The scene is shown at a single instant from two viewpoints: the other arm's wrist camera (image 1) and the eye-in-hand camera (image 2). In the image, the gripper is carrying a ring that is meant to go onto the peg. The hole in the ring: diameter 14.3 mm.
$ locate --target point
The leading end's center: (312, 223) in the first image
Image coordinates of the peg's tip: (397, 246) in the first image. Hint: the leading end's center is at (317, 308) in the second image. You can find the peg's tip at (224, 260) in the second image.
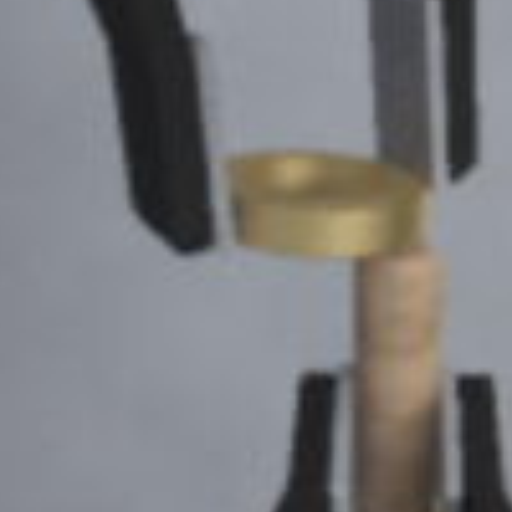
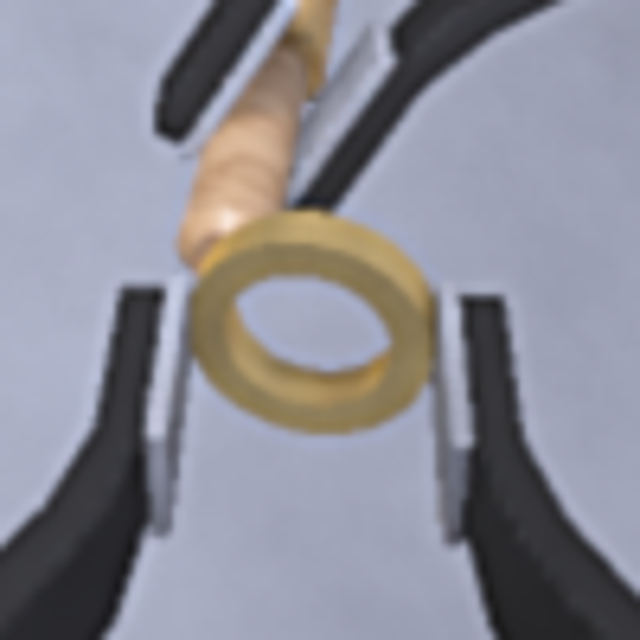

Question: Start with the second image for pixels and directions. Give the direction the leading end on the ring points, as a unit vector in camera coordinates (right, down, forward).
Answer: [0.18, -0.52, 0.83]
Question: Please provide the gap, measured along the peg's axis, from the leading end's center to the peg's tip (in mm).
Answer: 3.6 mm
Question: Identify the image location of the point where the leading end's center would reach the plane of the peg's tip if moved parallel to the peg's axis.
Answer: (320, 282)
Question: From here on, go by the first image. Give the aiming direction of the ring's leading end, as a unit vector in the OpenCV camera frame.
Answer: [-0.09, 0.95, 0.29]
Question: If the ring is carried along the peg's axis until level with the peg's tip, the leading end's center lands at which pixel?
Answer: (313, 257)
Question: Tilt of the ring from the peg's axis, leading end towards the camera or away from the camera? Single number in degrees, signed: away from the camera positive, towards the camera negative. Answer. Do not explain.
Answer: -3
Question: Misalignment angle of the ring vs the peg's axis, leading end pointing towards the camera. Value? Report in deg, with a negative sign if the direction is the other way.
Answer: 3
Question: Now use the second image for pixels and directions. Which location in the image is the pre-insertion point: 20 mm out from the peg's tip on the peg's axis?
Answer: (188, 419)
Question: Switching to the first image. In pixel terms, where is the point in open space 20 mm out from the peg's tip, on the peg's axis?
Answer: (399, 51)
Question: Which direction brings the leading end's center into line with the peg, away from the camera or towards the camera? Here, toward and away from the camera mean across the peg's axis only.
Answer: Away
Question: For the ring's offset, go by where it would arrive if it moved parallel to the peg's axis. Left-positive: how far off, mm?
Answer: 8.4 mm
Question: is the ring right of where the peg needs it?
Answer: no
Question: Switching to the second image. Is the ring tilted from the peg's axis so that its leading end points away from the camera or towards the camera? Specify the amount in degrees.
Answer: Towards, 1°
